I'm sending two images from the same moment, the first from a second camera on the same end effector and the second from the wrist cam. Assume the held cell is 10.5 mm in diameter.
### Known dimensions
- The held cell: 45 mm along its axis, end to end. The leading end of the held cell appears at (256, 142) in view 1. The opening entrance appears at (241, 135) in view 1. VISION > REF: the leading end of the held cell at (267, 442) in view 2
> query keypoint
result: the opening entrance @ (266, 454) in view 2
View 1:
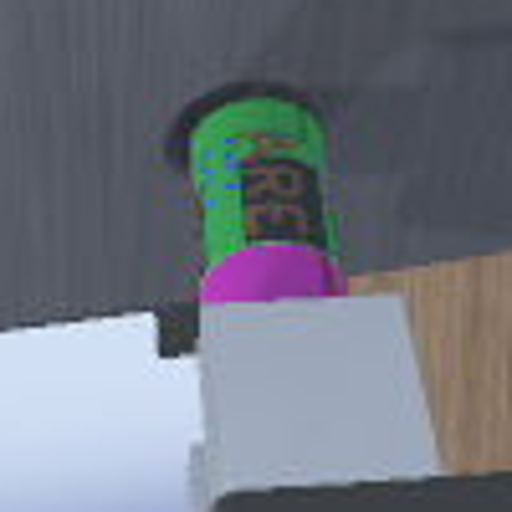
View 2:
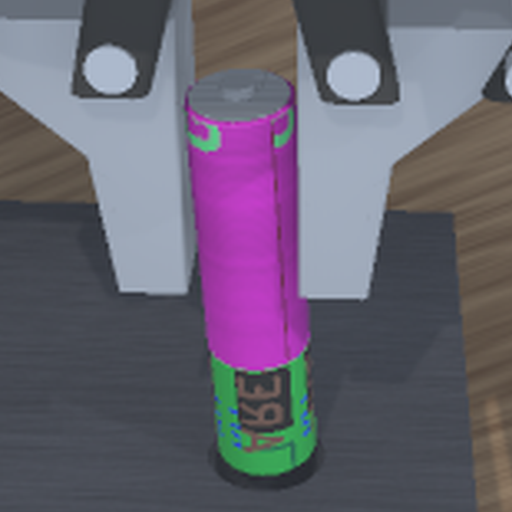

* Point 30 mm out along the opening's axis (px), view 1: (332, 457)
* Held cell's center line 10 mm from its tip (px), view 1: (266, 238)
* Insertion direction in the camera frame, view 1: [-0.13, -0.71, 0.70]
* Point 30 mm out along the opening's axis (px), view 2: (263, 206)
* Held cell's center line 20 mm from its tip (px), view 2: (255, 297)
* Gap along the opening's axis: 1 mm
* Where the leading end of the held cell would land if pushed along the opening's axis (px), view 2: (267, 449)
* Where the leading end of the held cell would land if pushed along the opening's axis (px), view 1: (253, 134)

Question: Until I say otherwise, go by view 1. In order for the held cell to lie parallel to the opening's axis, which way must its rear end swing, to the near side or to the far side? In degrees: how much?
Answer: Far side, 4°

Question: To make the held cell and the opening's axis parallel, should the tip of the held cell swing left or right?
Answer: Left

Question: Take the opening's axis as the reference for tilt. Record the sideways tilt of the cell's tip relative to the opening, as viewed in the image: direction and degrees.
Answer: Right, 8°

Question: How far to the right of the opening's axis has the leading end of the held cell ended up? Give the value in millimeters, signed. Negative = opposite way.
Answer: 1

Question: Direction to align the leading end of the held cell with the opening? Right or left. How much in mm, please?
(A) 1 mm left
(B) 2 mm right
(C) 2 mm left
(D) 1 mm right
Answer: A

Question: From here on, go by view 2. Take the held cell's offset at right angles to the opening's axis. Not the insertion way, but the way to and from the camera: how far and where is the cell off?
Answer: 1 mm too far from the camera

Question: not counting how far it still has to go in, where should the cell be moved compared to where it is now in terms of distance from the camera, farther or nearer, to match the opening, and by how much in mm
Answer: nearer, 1 mm
